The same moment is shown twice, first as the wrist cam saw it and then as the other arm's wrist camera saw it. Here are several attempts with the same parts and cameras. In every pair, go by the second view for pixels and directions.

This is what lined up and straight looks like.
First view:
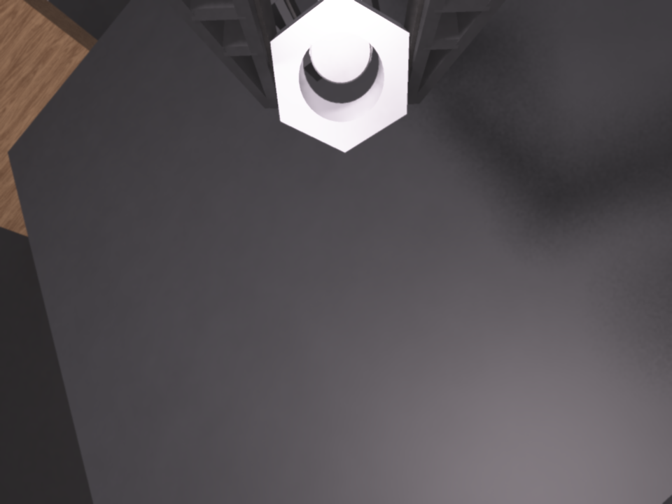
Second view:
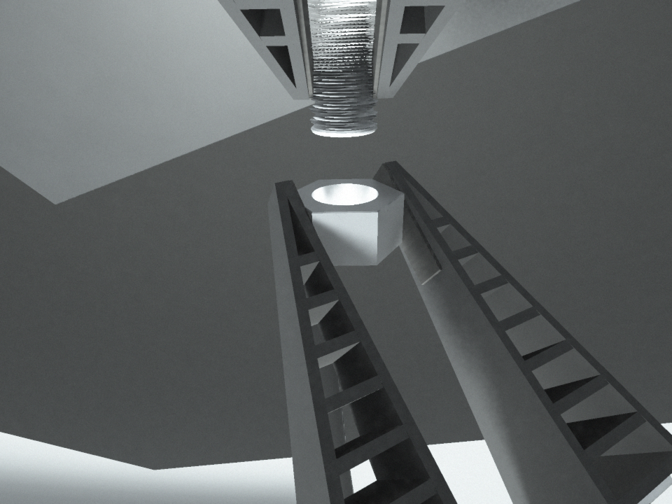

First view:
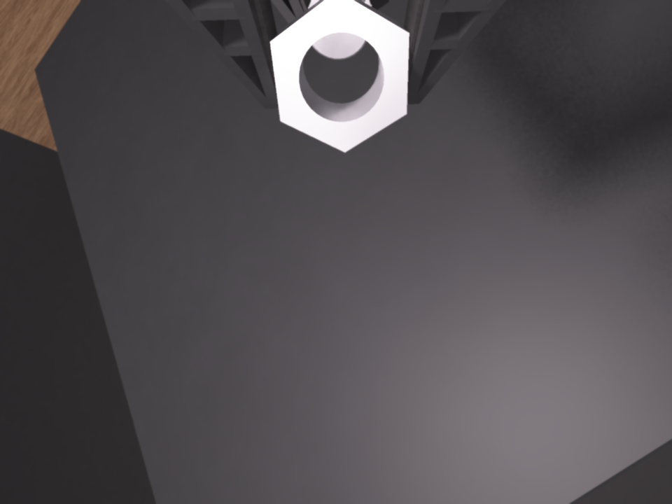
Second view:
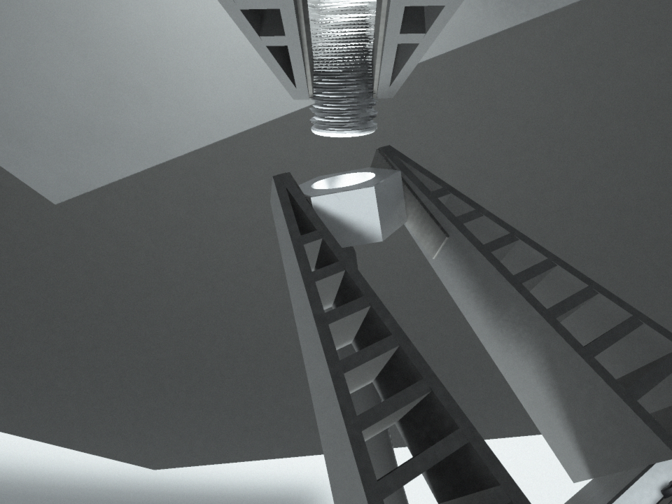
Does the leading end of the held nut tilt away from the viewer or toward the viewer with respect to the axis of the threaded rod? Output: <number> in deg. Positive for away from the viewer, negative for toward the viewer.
6

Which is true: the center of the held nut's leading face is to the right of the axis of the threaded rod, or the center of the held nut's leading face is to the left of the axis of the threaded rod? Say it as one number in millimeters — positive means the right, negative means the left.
-0.5

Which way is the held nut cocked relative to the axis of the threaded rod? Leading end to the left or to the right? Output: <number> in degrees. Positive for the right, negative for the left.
-9

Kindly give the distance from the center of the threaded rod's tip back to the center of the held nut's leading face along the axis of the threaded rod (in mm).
16.6 mm

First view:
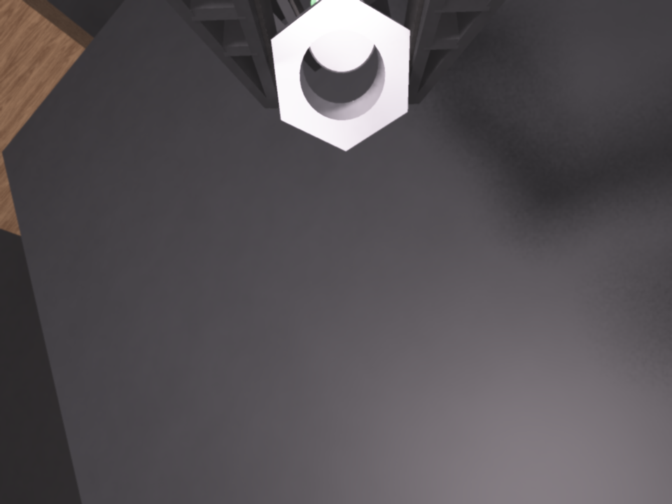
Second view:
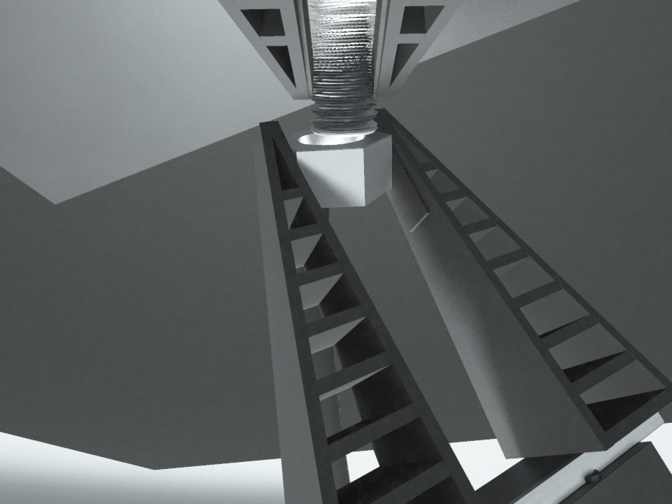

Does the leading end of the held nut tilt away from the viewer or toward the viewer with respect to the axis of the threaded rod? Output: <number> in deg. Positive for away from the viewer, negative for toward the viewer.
0

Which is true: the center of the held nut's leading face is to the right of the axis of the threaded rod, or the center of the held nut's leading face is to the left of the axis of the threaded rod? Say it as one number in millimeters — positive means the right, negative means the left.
-3.8

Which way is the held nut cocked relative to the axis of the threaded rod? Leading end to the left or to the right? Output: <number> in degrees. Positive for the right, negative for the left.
-2

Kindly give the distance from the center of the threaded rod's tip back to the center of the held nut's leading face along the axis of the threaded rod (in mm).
3.0 mm

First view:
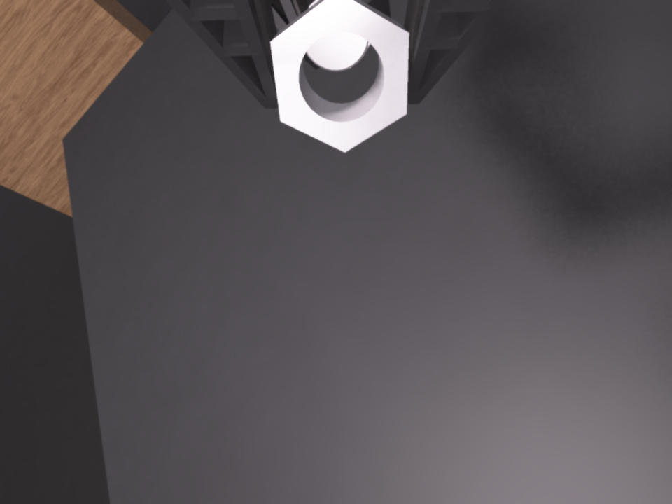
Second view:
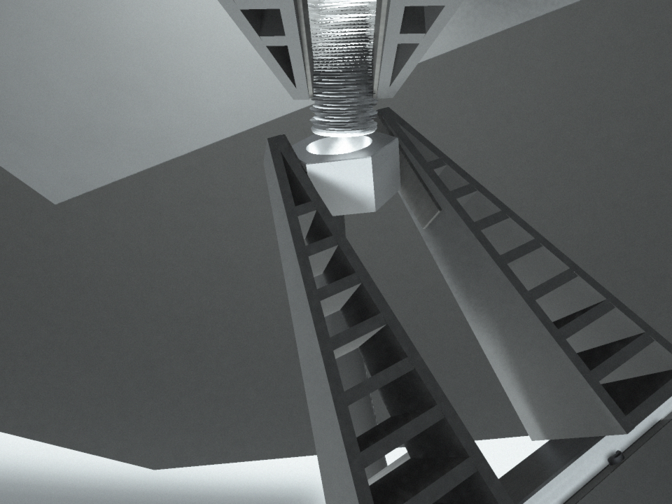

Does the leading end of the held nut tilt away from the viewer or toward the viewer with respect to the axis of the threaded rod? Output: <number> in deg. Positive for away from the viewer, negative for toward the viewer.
-3

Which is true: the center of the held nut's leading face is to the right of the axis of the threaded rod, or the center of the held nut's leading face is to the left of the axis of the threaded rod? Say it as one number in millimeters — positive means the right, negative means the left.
-1.6

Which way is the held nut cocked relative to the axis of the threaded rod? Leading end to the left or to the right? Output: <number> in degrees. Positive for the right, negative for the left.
-5

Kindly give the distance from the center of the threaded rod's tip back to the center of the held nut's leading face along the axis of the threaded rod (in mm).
5.4 mm

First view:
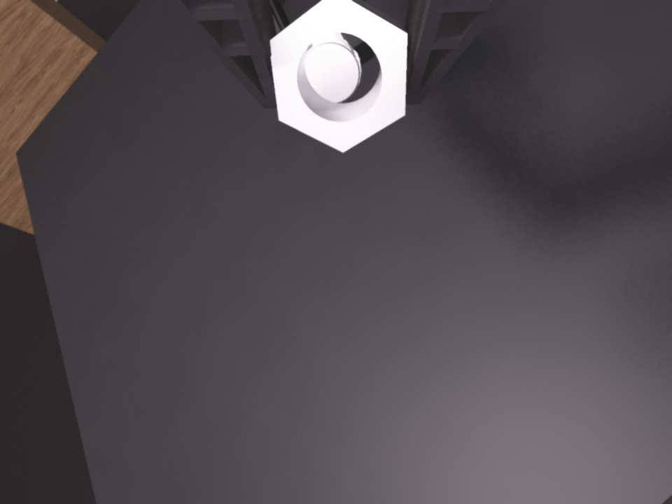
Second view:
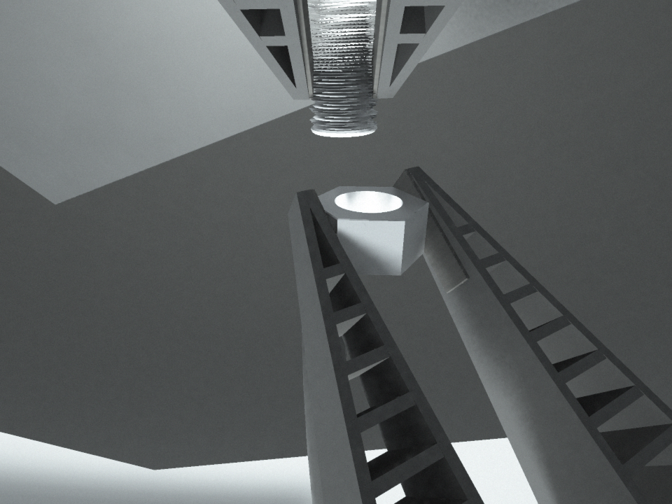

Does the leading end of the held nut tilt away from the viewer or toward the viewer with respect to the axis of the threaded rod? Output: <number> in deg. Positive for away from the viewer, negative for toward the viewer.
1

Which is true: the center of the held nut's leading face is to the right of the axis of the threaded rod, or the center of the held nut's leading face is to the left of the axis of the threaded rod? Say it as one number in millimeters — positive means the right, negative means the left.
7.3

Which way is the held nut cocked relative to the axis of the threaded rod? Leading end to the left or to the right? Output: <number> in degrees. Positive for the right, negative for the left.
2

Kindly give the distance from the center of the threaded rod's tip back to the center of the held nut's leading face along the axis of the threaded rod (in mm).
20.6 mm

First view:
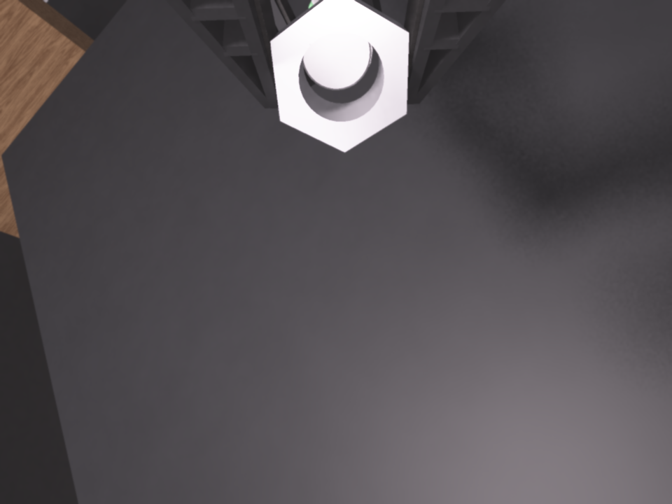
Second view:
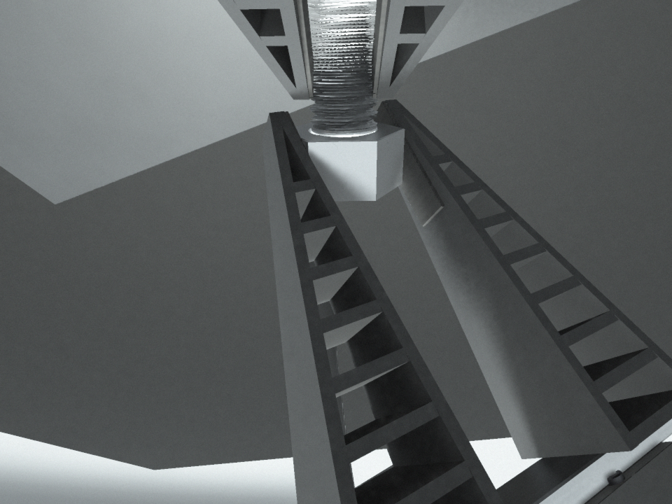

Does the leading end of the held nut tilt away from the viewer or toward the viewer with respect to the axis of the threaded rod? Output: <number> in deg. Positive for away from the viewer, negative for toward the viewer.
0

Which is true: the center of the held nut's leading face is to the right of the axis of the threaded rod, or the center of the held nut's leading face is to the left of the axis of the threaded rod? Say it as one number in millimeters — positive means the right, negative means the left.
-0.3

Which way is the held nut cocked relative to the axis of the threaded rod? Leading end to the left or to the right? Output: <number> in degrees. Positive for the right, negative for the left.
0

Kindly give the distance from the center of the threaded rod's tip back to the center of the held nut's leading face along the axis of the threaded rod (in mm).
0.2 mm
